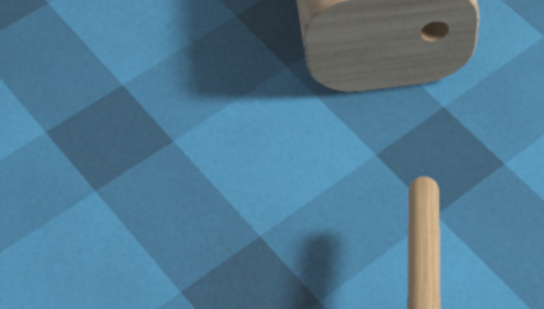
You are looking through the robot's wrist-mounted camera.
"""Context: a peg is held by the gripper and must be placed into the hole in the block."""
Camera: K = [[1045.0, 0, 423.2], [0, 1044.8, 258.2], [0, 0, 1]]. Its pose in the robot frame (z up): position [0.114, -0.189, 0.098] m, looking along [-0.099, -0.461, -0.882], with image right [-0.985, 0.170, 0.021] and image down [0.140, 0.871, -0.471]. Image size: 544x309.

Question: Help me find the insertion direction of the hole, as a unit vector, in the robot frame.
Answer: [0.00, -1.00, 0.00]

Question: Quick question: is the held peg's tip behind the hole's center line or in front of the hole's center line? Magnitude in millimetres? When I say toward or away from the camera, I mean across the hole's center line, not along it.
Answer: In front, 2.1 mm

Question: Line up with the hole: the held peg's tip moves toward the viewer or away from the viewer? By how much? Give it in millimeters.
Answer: Away, 2.1 mm

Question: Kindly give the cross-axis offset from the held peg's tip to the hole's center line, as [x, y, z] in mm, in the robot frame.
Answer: [-8.6, 0.0, -0.8]

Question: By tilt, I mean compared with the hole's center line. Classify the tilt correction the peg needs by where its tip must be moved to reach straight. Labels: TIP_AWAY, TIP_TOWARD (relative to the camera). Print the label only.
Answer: TIP_TOWARD

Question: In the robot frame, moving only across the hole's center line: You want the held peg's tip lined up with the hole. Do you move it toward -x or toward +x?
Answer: -x

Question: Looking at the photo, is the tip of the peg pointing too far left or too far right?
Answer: It's pointing too far right.

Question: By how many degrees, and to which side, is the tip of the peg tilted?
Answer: 9° to the right

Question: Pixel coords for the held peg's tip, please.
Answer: [423, 179]

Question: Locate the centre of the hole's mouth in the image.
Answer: [434, 31]

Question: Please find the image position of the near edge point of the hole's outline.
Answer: [433, 21]

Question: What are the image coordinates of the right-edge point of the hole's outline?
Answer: [449, 28]

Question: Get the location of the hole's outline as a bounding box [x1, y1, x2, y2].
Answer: [420, 21, 449, 40]

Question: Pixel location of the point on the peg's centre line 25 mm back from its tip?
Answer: [423, 292]

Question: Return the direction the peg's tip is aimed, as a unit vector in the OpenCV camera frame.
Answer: [0.00, -0.84, 0.54]

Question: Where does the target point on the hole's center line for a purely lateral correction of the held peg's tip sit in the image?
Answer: [467, 176]

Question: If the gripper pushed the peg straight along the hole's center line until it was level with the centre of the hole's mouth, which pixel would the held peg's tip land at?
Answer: [393, 33]
